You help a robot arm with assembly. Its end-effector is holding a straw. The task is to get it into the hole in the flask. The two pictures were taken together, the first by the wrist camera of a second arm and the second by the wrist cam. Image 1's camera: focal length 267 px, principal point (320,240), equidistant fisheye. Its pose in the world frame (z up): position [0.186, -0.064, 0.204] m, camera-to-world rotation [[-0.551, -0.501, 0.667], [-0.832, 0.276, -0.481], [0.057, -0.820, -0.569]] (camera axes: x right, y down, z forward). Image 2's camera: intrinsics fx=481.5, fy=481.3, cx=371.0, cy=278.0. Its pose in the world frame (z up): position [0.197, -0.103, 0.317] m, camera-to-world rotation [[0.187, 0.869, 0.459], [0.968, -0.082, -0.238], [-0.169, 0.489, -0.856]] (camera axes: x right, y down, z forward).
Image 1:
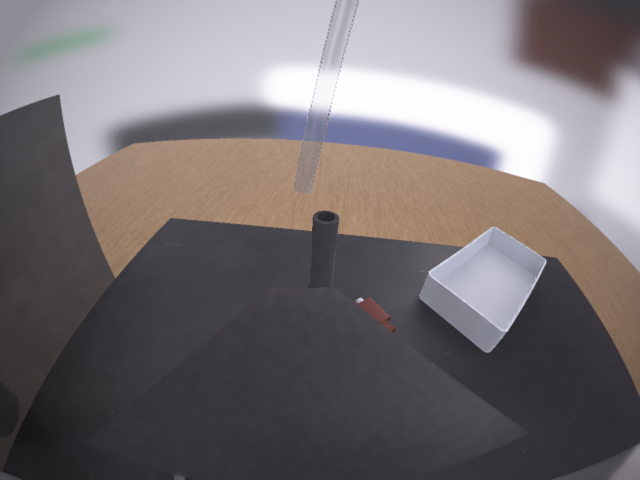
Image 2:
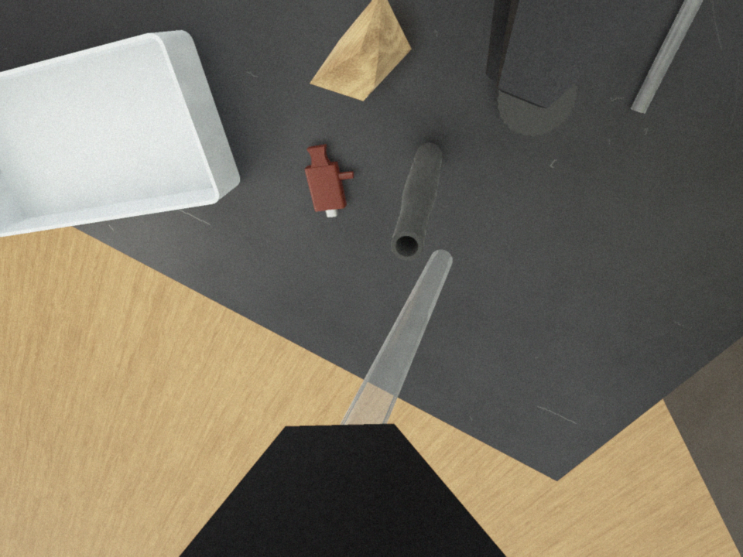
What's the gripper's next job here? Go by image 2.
Tilt the straw's rear end 8° right and 6° to the far side, pivoting on its leading end. Move the straw 14.2 mm left and 6.3 mm to the far side. Then slide it straight in.
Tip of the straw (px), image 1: (302,188)
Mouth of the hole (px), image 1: (326,216)
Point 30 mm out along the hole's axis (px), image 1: (330,159)
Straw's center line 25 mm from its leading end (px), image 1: (314,134)
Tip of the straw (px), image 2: (441,259)
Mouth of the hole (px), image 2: (406,246)
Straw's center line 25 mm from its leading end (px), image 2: (429,285)
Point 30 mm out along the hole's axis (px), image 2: (397,282)
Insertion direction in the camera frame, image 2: [0.17, -0.49, 0.86]
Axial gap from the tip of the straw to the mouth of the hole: 19.4 mm
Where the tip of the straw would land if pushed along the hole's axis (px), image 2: (443,238)
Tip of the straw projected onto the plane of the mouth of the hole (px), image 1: (301,226)

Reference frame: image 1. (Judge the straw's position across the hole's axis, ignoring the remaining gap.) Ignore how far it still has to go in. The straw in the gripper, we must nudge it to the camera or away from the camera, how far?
Away from the camera, 10.3 mm.

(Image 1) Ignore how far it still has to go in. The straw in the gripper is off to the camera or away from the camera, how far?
To the camera, 10.3 mm.
